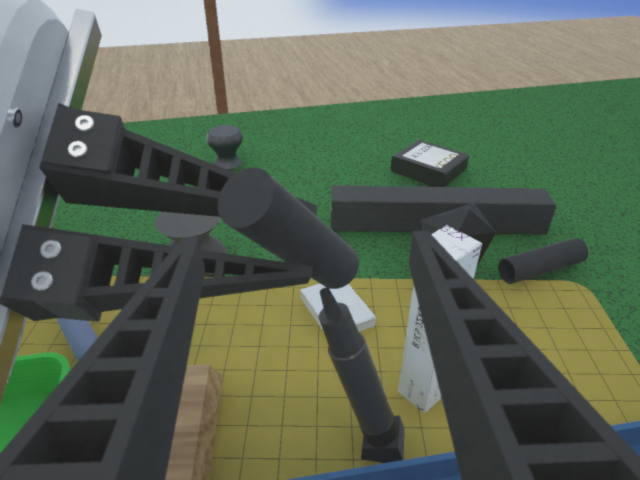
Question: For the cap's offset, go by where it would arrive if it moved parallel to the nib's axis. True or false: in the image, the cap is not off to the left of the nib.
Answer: True
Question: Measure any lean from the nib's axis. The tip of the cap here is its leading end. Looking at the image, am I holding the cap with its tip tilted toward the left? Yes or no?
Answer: No
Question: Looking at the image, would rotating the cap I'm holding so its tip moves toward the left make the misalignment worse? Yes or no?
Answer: No
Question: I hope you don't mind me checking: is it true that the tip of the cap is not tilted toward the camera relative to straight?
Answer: Yes
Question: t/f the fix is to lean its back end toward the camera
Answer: false
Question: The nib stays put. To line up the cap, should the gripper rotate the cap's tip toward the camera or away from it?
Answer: Rotate the tip 30° toward the camera.
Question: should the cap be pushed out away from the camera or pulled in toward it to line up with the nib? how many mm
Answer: pulled in toward the camera, 2.0 mm
